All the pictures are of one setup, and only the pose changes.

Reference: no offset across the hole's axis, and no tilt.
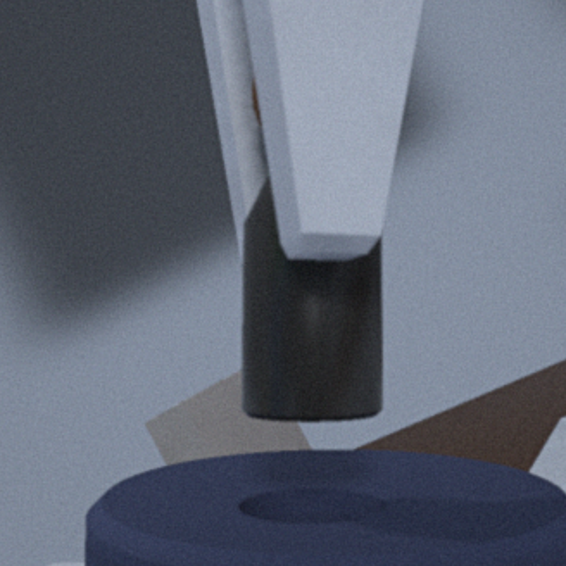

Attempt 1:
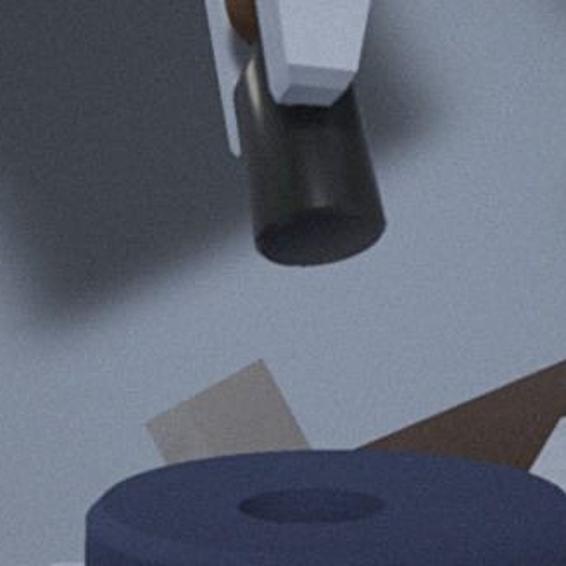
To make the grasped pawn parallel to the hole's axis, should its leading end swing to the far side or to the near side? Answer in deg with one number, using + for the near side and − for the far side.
-17
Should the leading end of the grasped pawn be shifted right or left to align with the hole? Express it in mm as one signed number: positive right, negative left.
-0.8
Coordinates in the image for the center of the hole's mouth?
[312, 504]
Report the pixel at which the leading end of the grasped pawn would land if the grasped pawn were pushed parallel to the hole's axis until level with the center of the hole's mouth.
[321, 498]

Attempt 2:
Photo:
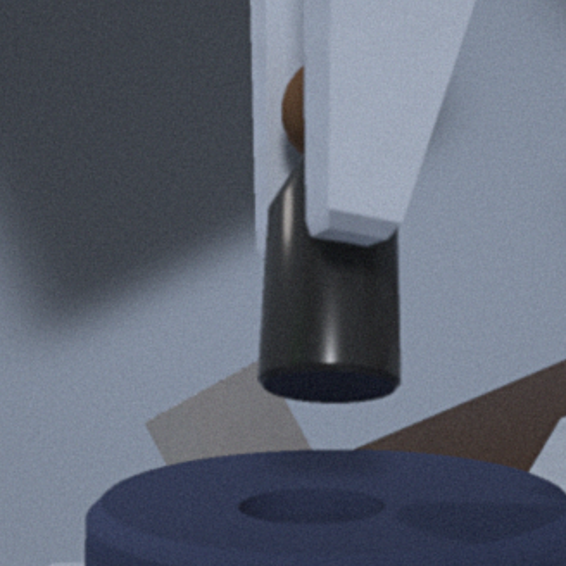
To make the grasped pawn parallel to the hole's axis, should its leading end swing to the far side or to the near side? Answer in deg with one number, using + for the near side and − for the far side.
-19
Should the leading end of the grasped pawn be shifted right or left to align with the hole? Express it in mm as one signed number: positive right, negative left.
-1.4
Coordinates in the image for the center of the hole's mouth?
[312, 504]
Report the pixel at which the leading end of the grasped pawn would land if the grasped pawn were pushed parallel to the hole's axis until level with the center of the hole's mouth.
[328, 508]

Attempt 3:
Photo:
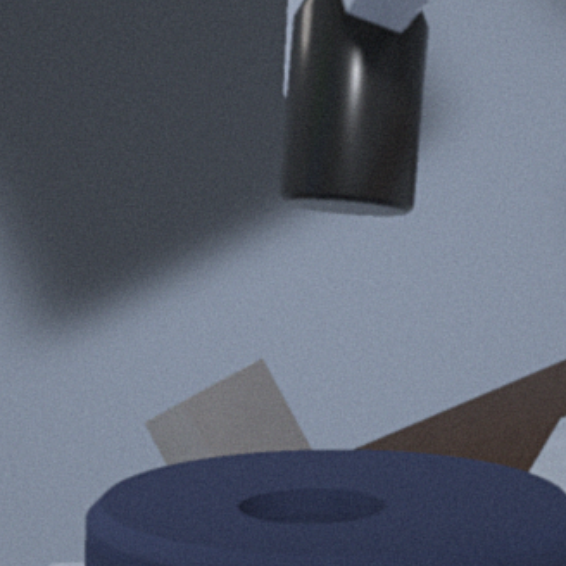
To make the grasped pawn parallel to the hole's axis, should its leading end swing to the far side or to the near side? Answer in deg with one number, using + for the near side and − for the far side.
4
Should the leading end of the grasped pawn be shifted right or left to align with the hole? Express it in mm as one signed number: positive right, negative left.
-2.9
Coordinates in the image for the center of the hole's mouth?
[312, 504]
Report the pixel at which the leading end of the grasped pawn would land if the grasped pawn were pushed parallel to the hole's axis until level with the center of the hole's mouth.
[345, 502]

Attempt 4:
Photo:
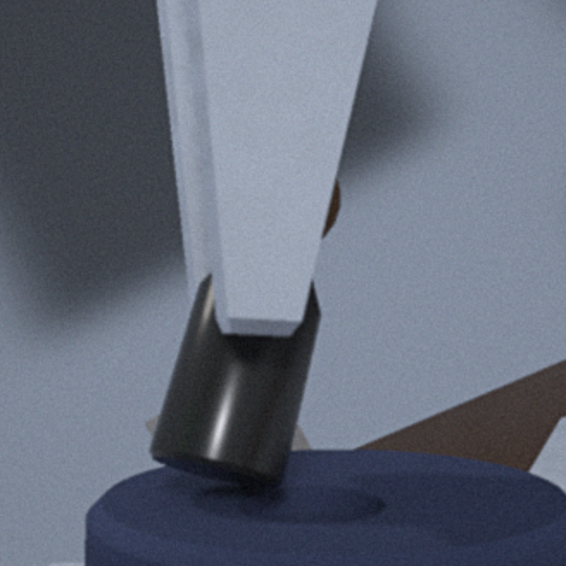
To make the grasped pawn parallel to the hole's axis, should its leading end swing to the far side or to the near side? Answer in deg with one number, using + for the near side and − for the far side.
-17
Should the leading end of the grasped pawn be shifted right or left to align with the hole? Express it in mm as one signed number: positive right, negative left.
8.4
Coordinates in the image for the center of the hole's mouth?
[312, 504]
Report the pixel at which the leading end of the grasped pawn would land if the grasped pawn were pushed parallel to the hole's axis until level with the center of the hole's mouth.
[214, 499]

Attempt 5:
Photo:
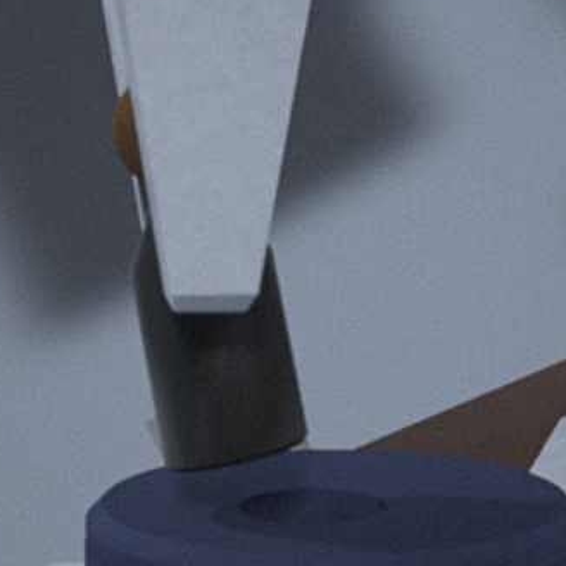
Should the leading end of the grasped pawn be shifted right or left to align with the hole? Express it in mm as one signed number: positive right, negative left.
6.3
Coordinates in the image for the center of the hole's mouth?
[312, 504]
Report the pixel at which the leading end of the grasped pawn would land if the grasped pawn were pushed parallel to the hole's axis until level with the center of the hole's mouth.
[237, 508]

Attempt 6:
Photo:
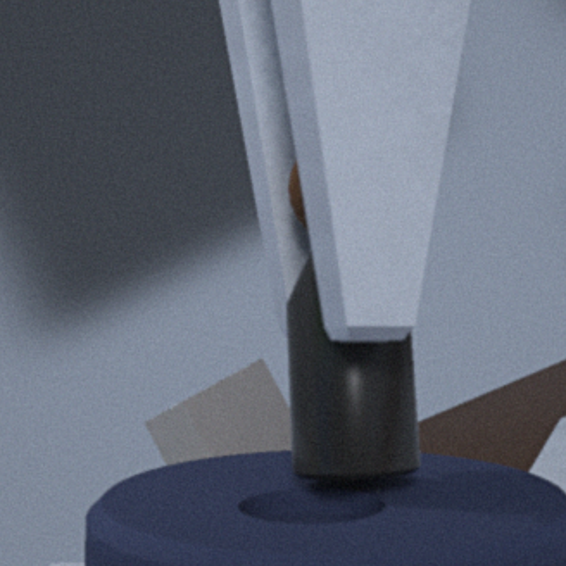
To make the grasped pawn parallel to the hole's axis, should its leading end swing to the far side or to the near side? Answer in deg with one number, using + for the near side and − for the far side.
-6
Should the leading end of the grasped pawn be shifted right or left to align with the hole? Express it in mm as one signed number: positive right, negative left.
-4.0
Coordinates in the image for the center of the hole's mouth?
[312, 504]
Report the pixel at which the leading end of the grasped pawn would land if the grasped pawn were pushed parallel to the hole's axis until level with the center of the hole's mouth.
[356, 487]

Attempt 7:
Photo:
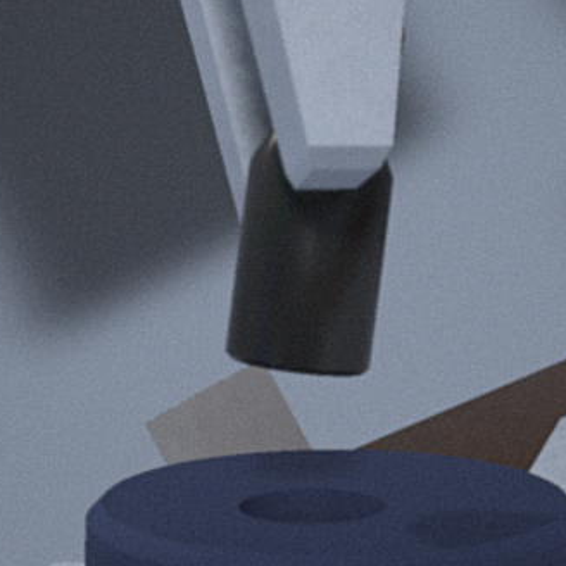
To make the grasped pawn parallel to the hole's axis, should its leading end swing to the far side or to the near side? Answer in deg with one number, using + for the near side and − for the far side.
4
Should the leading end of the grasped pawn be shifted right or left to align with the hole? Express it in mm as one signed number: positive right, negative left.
1.3
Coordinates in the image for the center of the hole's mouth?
[312, 504]
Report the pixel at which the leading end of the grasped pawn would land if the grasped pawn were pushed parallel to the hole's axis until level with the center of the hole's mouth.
[296, 510]
